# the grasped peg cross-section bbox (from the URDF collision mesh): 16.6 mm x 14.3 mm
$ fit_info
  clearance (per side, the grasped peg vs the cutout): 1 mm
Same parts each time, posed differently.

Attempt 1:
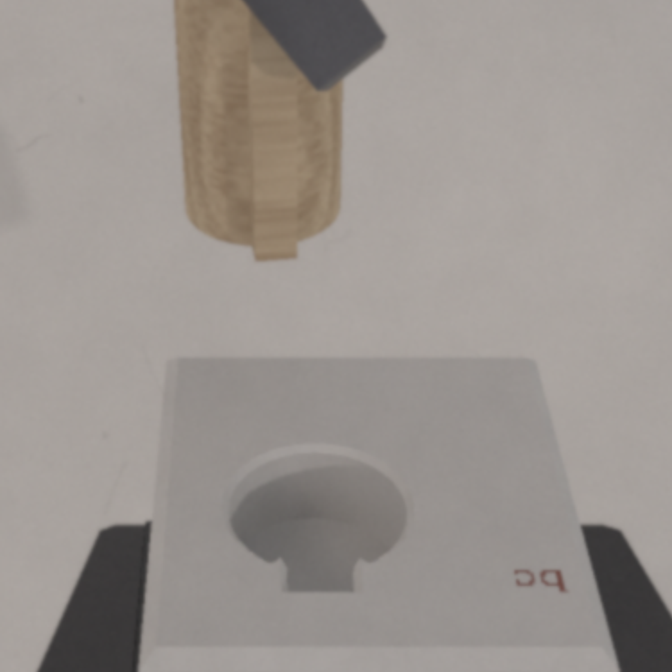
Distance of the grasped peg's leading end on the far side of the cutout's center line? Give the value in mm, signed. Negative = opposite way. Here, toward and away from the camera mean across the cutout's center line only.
17
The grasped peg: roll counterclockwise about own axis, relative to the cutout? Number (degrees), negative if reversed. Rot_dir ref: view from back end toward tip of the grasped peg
7
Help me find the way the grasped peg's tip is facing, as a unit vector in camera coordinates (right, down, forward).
[0.02, 0.80, 0.59]

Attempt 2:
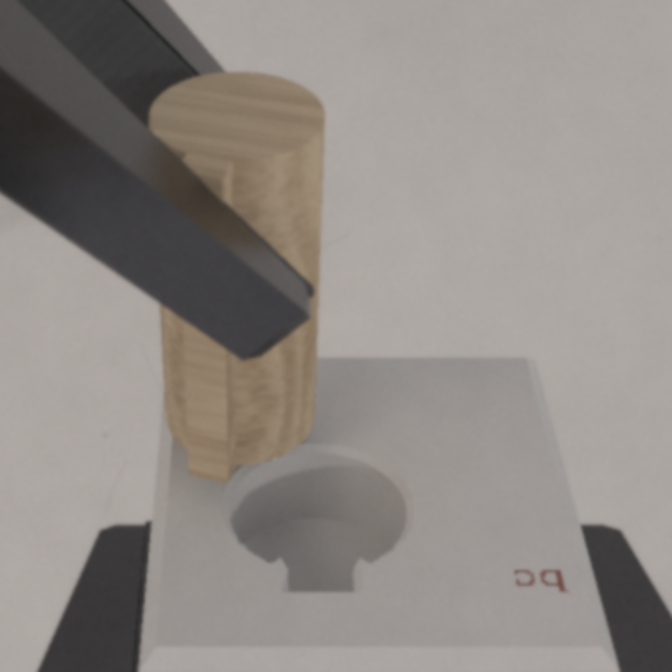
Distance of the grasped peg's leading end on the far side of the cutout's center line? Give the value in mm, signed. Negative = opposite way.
10
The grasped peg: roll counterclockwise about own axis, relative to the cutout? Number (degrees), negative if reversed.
-17
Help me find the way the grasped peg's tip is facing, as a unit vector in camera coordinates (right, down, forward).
[0.00, 0.77, 0.63]

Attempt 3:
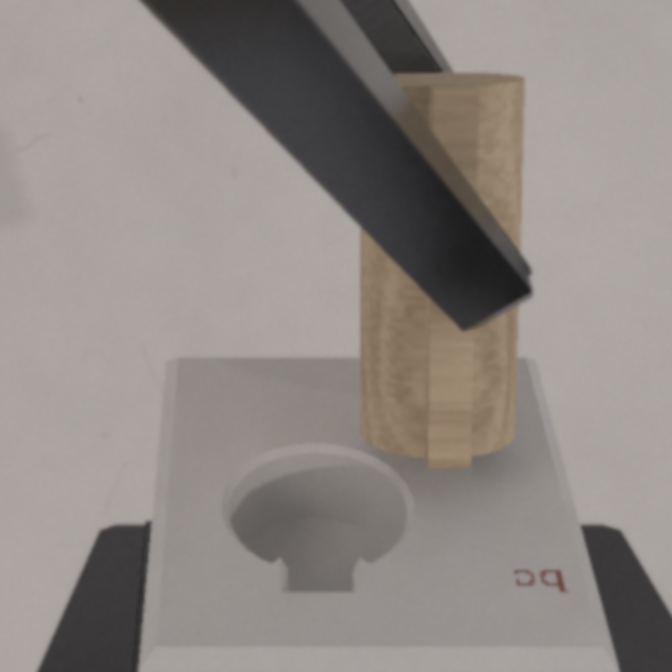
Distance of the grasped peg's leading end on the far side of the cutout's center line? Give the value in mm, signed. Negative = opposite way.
8
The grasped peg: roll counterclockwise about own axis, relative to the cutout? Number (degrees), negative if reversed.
0
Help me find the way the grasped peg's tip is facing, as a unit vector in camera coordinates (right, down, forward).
[0.02, 0.96, 0.26]

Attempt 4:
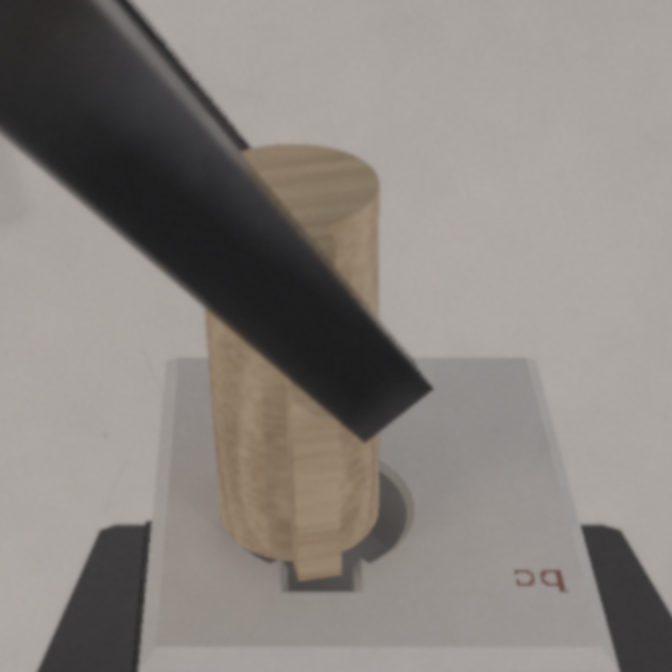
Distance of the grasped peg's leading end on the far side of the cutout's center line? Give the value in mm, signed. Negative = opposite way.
-1
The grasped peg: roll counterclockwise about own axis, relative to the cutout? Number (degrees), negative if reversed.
9
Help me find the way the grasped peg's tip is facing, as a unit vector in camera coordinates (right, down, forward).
[0.05, 0.83, 0.56]

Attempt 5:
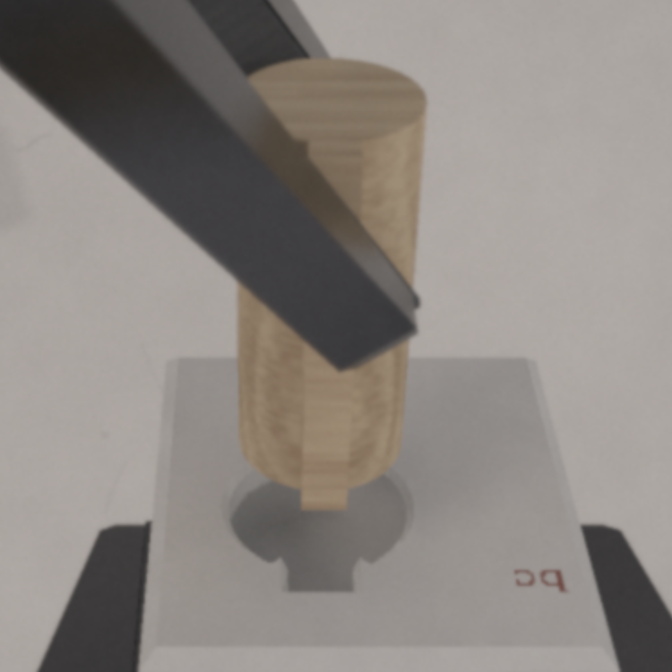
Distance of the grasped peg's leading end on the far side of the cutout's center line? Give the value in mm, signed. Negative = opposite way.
0
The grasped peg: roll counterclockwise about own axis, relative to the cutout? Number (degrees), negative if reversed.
0
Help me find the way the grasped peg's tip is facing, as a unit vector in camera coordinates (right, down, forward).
[0.00, 0.81, 0.58]

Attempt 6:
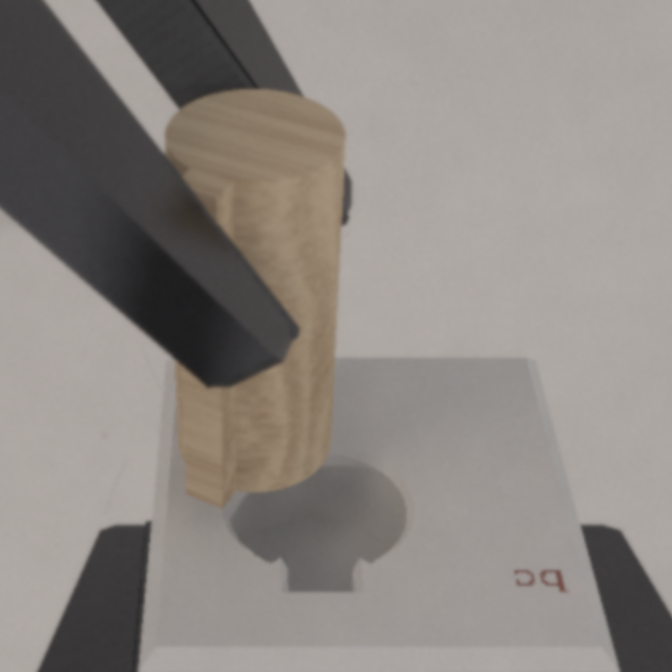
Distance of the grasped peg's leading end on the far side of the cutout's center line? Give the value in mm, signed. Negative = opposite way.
6
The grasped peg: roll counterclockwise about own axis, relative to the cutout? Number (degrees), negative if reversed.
-28
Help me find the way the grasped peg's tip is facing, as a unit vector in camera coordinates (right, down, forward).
[0.00, 0.78, 0.63]
